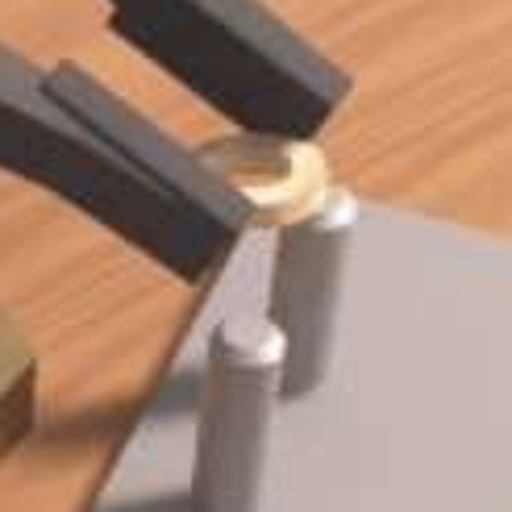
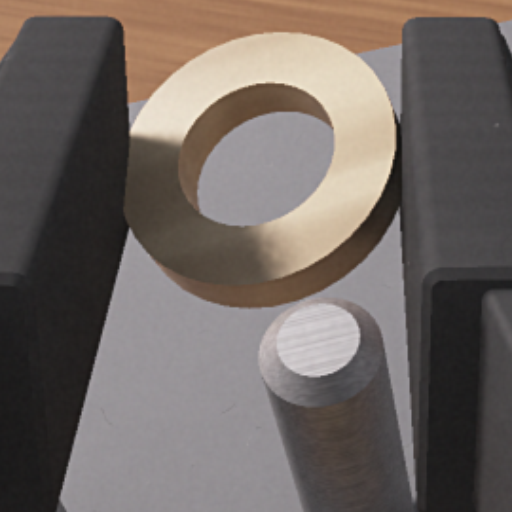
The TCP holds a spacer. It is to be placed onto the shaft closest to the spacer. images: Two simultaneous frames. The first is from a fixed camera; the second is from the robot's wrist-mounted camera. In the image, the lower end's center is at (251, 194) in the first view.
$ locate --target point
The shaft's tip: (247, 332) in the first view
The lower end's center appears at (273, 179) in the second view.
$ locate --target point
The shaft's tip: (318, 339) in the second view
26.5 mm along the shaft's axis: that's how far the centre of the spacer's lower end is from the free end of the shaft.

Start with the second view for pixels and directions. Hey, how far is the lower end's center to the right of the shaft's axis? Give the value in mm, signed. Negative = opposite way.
-0.5
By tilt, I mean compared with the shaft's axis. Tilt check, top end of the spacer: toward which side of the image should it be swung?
Right
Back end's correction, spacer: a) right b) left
a
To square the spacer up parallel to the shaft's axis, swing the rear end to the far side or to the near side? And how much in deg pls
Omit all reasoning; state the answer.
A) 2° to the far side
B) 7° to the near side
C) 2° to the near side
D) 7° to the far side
D
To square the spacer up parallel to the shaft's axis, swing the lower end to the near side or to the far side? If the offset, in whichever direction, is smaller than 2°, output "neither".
Near side
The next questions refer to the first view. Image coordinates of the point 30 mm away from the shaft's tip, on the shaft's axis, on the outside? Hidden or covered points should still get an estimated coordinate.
(267, 181)
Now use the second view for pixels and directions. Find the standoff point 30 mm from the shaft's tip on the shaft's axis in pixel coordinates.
(267, 127)
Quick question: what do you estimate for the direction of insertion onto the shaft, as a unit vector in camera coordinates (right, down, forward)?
[0.05, 0.69, 0.72]
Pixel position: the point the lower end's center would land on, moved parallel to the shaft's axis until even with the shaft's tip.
(318, 361)
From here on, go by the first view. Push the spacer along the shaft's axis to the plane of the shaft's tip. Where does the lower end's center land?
(234, 326)
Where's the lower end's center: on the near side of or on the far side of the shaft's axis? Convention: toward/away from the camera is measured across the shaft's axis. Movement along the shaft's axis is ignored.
Far side
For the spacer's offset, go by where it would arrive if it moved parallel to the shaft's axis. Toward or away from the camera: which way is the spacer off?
Away from the camera
